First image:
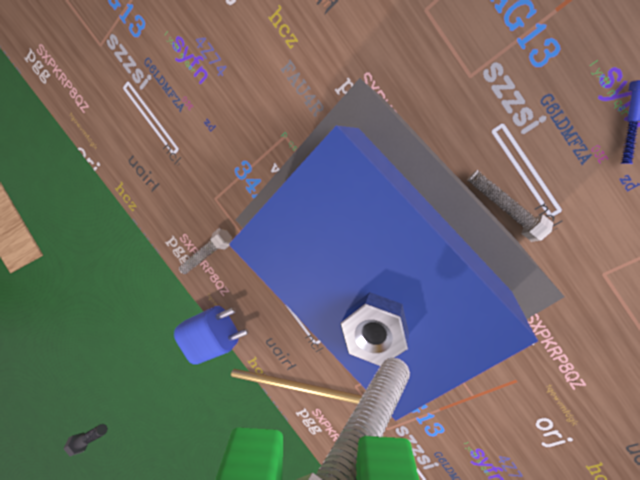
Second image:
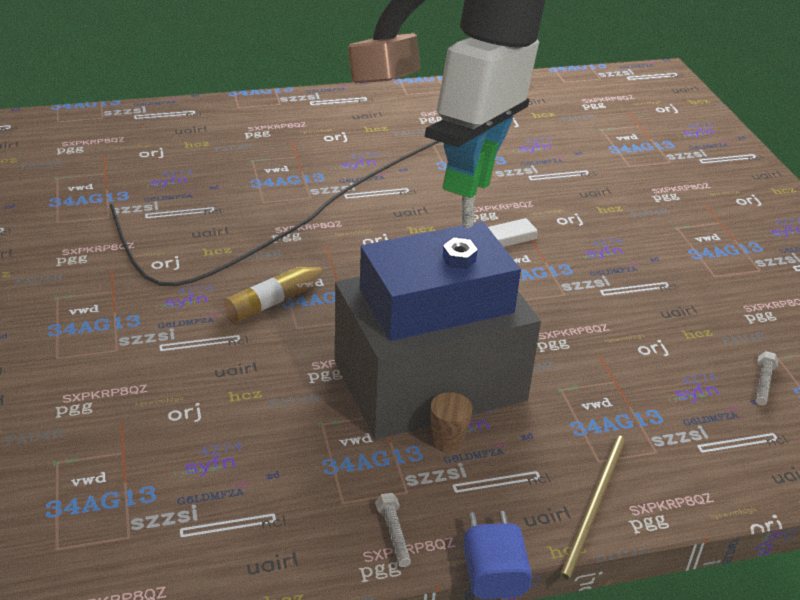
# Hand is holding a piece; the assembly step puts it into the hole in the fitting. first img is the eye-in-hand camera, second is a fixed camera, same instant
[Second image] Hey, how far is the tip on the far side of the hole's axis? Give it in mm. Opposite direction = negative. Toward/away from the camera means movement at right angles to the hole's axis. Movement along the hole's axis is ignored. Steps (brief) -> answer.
The second image: tip at (467, 223), hole at (460, 247)
The first image: tip at (395, 369), hole at (373, 336)
Let g be the gap along the axis, d the offset away from the second image's camera, and s the offset to the right in the second image
s ≈ 3.2 mm
In the second image it looks 15.6 mm out along the axis: 0.81 g + 0.58 d = 15.6
In the first image it looks 8.2 mm across the axis (right is positive): 0.88 d + 0.48 s = 8.2
Solving: g = 13.8 mm, d = 7.6 mm
Answer: 7.6
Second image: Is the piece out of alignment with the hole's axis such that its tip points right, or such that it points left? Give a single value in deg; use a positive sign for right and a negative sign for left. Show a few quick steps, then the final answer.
Tip at (467, 223)
20 mm back along its center line: (468, 201)
If it were straight, that would be at (470, 197)
The difference has a component of 1.9 px left
At about 1.58 px/mm, that's 1.9 / 1.58 = 1.2 mm
Its rear end leans asin(1.2 / 20) = 3° that way, so its tip points right
Answer: 3
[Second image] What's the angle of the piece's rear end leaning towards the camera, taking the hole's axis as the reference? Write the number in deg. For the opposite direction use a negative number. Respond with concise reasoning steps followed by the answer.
If it were straight, the piece would be seen about 56° from end-on
It's seen about 44° from end-on
Its rear end leans 56 - 44 = 12° towards the camera, so its tip points away from the camera
Answer: 12
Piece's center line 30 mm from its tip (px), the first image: (352, 452)
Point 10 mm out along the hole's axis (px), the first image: (368, 354)
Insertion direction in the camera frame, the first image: [0.28, -0.28, 0.92]
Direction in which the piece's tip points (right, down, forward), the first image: [0.48, -0.26, 0.84]
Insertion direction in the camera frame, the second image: [-0.04, 0.78, 0.62]
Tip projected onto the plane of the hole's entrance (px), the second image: (465, 241)
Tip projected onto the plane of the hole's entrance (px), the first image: (399, 342)
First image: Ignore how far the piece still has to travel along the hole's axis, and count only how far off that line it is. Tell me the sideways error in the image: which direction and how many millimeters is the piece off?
Right, 8.3 mm
